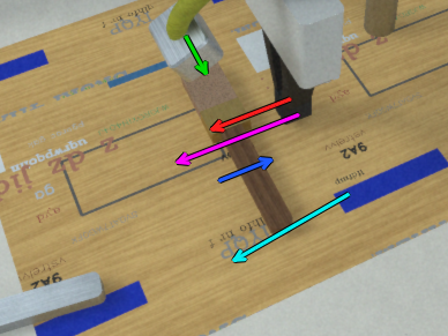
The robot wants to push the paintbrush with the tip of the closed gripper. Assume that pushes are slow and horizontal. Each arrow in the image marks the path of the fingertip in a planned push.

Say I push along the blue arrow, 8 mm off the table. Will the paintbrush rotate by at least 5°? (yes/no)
yes

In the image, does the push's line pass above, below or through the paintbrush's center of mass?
Below it

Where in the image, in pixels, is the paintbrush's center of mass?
(233, 134)

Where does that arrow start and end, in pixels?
From (220, 180) to (270, 159)
